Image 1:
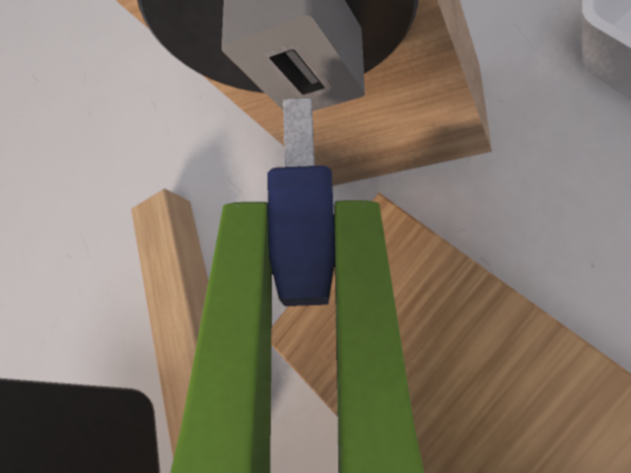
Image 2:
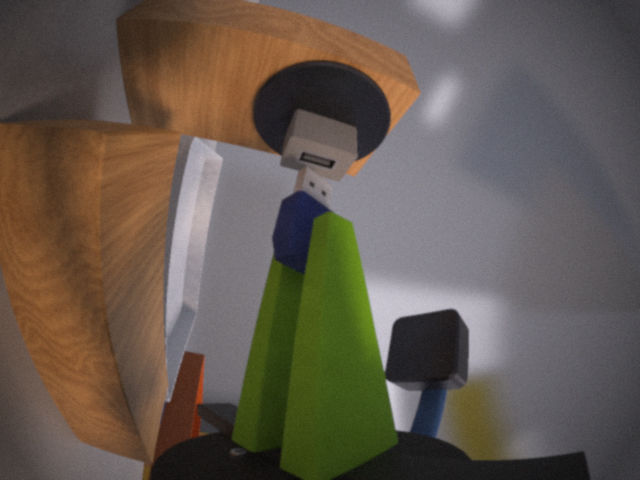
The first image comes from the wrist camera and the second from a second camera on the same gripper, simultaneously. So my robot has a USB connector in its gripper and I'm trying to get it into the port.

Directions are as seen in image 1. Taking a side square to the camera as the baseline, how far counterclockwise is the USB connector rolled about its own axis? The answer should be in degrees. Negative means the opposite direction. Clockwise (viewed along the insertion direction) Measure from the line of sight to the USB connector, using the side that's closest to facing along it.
+2
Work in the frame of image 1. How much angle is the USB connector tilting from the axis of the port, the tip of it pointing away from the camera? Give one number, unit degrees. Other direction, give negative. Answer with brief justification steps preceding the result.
Tip at (299, 114)
30 mm back along its center line: (304, 293)
If it were straight, that would be at (300, 290)
The difference has a component of 4.3 px farther from the camera
At about 1.45 px/mm, that's 4.3 / 1.45 = 3.0 mm
Its rear end leans asin(3.0 / 30) = 6° that way, so its tip points closer to the camera
Final answer: -6
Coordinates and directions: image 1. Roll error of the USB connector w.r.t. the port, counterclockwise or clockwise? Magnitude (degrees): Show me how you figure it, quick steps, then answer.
Across its tip, its midline runs from (285, 115) to (312, 114)
Matched to the port, that would run from (287, 117) to (311, 111)
So it's rolled about 25° clockwise
Final answer: Clockwise, 25°
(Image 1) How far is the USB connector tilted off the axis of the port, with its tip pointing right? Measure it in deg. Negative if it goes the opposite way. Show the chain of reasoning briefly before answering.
Tip at (299, 114)
30 mm back along its center line: (304, 293)
If it were straight, that would be at (300, 290)
The difference has a component of 4.1 px right
At about 6.59 px/mm, that's 4.1 / 6.59 = 0.6 mm
Its rear end leans asin(0.6 / 30) = 1° that way, so its tip points left
Final answer: -1
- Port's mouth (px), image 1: (298, 73)
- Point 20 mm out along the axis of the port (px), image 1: (299, 179)
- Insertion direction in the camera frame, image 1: [-0.02, -0.95, 0.32]
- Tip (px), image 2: (315, 178)
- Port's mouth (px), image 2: (317, 160)
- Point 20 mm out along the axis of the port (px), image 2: (313, 208)
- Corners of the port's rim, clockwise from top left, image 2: (302, 151), (336, 161), (331, 169), (298, 160)
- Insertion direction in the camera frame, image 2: [0.06, -0.90, 0.43]
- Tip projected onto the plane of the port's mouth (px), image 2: (317, 160)
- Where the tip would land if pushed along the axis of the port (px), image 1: (298, 73)
